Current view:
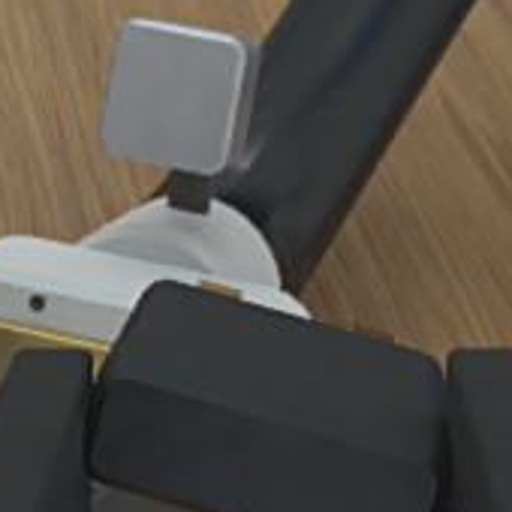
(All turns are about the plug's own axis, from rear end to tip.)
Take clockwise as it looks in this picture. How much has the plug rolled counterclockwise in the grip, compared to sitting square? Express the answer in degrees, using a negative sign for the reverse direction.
-14
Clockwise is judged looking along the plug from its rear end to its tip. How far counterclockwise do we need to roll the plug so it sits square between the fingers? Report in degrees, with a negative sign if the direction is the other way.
14
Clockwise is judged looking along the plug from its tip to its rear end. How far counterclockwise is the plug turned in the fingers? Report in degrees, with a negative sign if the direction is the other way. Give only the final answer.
14
